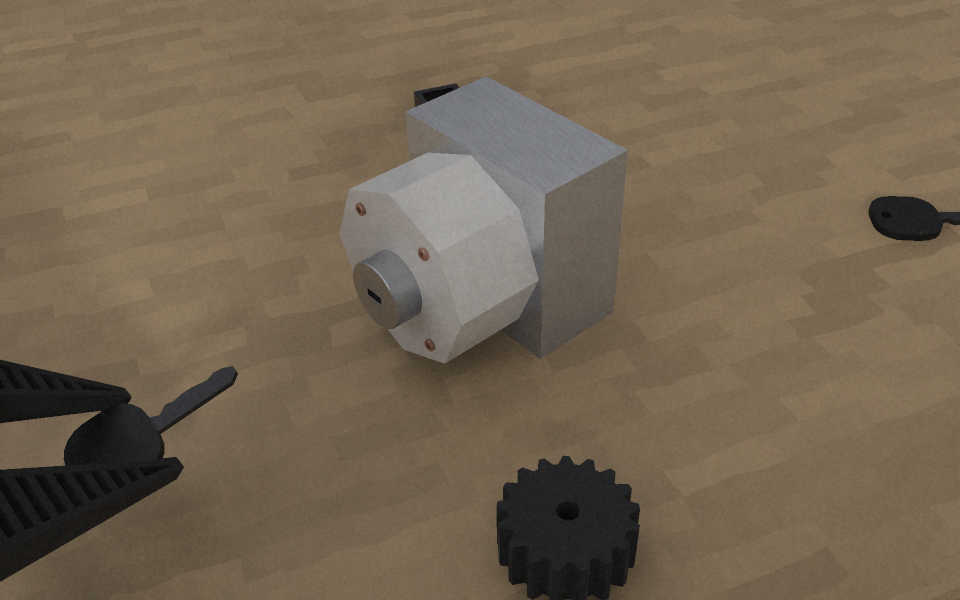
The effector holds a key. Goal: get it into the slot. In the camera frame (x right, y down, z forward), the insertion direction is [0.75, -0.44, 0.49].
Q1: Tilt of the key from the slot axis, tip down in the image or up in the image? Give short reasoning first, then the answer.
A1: Tip at (235, 369)
30 mm back along its center line: (149, 427)
If it were straight, that would be at (145, 418)
The difference has a component of 10.4 px down in the image
At about 3.41 px/mm, that's 10.4 / 3.41 = 3.0 mm
Its tail end leans asin(3.0 / 30) = 6° that way, so its tip points up in the image
=> up
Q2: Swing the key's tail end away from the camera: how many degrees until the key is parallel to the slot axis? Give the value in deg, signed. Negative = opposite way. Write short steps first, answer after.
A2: If it were straight, the key would be seen about 74° from end-on
It's seen about 90° from end-on
Its tail end leans 90 - 74 = 16° away from the camera, so its tip points toward the camera
=> -16
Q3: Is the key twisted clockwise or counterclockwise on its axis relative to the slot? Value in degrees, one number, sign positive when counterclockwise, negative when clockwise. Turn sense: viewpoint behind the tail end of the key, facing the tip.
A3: -12
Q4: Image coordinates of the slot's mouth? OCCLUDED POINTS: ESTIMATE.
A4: (374, 296)
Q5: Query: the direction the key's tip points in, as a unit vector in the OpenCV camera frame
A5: [0.80, -0.56, 0.22]
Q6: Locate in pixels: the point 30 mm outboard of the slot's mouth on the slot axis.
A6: (298, 337)
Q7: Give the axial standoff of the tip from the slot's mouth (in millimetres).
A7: 52.6 mm
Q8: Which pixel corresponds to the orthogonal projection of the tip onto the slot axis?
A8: (235, 371)
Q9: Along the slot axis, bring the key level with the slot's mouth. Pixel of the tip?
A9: (374, 294)
